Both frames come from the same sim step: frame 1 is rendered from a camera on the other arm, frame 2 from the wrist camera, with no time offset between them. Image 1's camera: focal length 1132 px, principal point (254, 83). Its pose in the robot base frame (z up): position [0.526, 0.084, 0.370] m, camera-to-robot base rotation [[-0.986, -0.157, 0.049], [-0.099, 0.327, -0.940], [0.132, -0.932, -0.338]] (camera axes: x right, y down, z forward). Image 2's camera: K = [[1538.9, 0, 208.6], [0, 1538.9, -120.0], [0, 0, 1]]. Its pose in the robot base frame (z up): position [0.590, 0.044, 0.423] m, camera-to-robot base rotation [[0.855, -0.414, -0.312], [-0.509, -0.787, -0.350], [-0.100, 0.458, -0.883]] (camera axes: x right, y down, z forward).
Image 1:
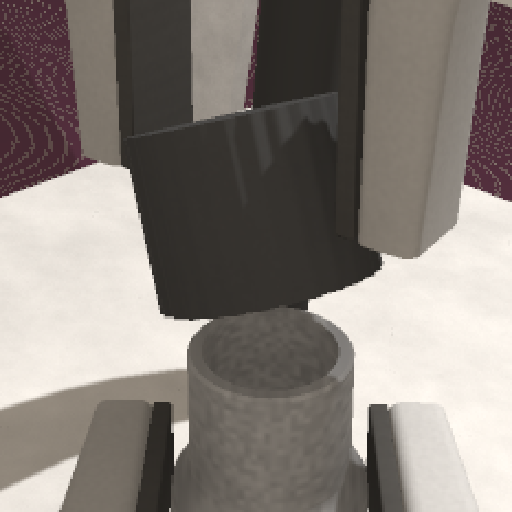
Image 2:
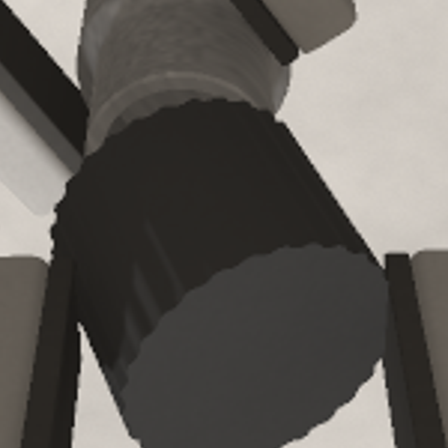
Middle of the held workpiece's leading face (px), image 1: (271, 286)
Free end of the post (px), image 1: (270, 349)
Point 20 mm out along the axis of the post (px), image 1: (271, 199)
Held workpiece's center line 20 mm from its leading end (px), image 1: (235, 121)
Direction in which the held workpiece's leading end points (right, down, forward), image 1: [0.21, 0.98, 0.00]
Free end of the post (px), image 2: (181, 158)
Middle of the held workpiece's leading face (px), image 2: (178, 206)
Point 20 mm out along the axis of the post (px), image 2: (177, 276)
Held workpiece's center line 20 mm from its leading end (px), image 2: (259, 353)
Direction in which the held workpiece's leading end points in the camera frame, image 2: [-0.38, -0.49, 0.79]
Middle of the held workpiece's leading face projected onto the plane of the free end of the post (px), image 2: (180, 159)
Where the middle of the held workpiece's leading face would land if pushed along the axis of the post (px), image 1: (271, 348)

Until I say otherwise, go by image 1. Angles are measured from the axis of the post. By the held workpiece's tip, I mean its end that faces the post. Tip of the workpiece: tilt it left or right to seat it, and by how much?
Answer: Left by 13°

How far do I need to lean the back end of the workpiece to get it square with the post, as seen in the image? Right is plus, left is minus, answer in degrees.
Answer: 13°

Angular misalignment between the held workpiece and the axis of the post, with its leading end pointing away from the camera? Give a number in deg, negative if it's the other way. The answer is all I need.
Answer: -21

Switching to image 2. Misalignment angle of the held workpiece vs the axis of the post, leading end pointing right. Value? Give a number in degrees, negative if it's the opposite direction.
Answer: -22
